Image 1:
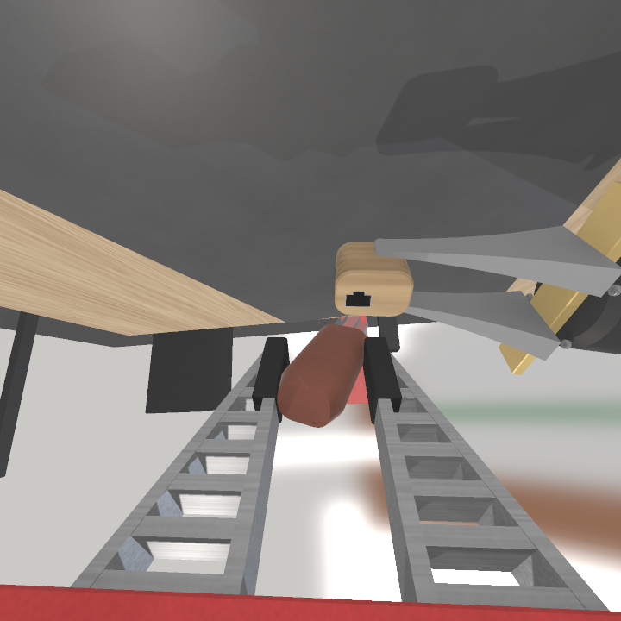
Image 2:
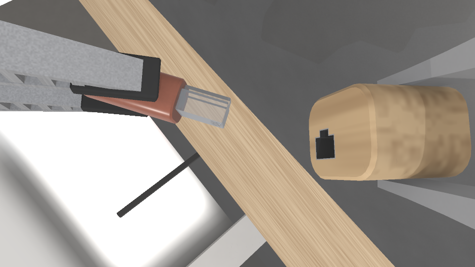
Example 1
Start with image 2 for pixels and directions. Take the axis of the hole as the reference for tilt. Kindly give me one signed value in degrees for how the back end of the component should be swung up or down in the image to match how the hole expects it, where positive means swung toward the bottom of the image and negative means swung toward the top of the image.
+17°

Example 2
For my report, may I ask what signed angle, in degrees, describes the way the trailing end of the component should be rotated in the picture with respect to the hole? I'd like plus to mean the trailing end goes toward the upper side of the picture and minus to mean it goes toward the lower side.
-17°

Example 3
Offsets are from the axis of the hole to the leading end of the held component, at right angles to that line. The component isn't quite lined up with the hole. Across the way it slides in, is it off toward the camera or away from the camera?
away

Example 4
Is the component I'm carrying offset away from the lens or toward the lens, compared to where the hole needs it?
It's offset away from the lens.

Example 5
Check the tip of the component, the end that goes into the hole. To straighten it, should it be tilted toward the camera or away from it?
Away from it

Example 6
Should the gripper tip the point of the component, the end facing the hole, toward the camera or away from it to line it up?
Away from it

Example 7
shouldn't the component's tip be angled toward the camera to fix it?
no

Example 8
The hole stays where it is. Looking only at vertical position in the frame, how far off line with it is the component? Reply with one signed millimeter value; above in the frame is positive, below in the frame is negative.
+10.1 mm

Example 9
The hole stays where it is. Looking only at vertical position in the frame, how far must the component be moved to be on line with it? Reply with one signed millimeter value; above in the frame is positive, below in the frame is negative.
-10.1 mm

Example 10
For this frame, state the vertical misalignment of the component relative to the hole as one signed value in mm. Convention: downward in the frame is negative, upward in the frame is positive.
+10.1 mm
